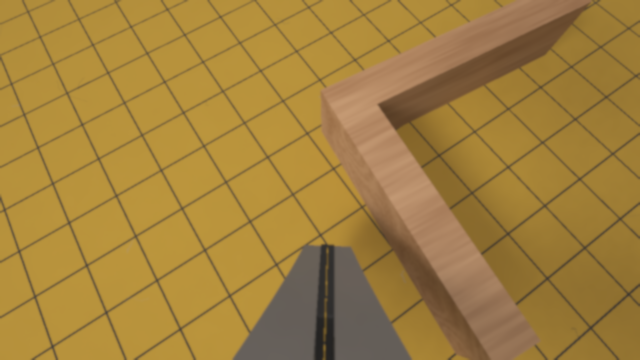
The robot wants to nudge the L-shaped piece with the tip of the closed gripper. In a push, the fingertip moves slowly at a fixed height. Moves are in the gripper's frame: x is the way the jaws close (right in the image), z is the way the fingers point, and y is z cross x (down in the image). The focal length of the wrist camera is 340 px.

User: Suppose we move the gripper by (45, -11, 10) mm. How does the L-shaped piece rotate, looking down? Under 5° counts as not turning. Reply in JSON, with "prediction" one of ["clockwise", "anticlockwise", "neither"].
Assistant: {"prediction": "anticlockwise"}

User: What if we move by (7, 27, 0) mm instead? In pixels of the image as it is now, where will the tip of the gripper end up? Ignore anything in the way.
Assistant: (344, 327)
